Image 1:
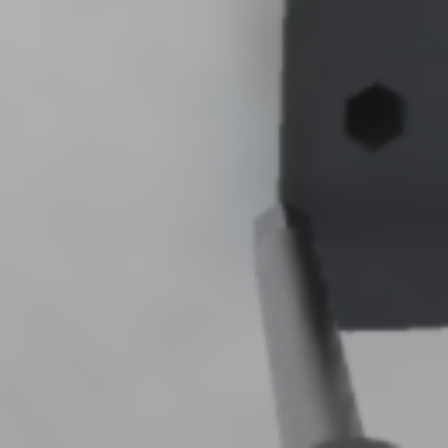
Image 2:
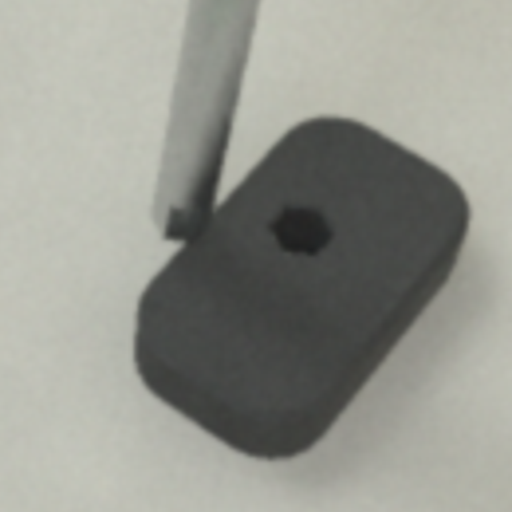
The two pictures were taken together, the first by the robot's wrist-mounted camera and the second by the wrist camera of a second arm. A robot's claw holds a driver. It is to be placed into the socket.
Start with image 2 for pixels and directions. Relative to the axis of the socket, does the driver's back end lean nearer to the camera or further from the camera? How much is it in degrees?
Further, 2°
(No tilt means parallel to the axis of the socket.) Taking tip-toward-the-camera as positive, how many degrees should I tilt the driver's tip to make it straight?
-2 degrees
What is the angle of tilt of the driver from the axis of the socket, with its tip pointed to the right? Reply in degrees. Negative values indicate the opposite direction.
-3
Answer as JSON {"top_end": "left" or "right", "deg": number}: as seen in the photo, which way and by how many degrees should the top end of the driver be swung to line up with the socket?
{"top_end": "left", "deg": 3}
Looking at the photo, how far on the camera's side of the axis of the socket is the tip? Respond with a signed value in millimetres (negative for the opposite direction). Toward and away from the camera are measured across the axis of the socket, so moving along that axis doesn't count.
6
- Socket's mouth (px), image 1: (376, 117)
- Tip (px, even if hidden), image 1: (281, 231)
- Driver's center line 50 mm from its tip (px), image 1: (316, 408)
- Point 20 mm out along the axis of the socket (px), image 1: (391, 175)
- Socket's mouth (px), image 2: (302, 229)
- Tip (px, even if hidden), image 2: (179, 222)
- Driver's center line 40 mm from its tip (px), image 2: (213, 58)
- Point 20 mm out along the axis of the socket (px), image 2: (317, 156)
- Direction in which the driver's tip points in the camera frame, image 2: [-0.08, 0.55, 0.83]
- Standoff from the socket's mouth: 5 mm
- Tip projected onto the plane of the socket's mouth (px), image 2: (177, 241)
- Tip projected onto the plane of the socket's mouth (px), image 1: (279, 214)
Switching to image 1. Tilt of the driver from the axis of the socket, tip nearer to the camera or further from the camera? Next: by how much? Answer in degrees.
Further, 3°
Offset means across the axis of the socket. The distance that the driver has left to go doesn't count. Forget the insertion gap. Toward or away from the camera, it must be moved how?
Toward the camera
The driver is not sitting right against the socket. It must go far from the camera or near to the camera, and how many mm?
Near to the camera, by 11 mm.
